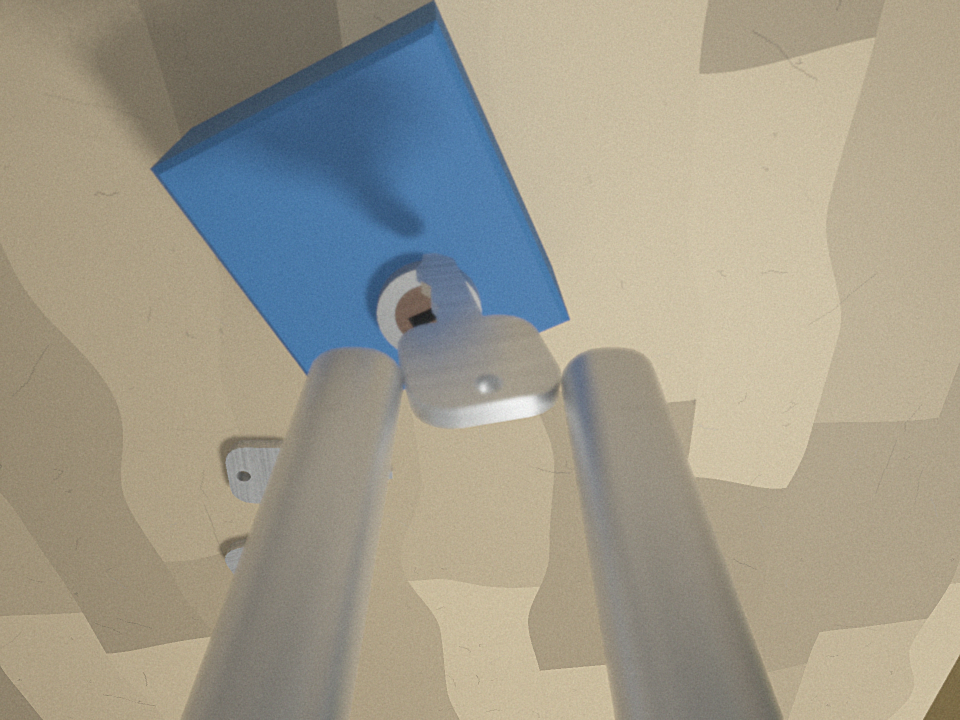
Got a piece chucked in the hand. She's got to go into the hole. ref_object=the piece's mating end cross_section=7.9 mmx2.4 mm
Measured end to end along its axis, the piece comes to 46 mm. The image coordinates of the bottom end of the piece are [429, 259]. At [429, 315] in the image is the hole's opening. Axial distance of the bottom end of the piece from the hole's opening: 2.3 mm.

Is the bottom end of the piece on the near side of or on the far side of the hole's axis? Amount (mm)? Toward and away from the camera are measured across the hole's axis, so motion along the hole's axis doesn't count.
near side, 13.4 mm
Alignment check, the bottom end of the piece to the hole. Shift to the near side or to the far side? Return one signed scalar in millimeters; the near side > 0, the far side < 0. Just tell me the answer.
-13.4
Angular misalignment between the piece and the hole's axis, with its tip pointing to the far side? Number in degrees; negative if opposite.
-1
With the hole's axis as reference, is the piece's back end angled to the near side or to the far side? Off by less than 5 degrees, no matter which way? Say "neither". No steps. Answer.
neither
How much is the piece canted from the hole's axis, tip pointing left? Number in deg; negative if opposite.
+11
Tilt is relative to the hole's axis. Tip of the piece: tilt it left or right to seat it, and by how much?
Right by 11°
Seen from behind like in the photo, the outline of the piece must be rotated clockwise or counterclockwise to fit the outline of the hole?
counterclockwise
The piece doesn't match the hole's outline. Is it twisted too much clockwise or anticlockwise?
clockwise
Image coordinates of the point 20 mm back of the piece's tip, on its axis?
[453, 313]
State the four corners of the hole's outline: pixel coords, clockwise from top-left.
[407, 318], [445, 301], [452, 313], [414, 329]
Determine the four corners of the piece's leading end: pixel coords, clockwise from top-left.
[422, 254], [435, 252], [435, 264], [423, 265]
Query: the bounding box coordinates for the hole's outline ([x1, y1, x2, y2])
[407, 301, 452, 329]
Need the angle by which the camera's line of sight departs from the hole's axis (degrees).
30 degrees
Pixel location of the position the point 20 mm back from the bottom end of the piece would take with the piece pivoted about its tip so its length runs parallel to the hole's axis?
[430, 313]
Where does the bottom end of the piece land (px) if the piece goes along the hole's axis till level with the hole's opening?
[429, 254]
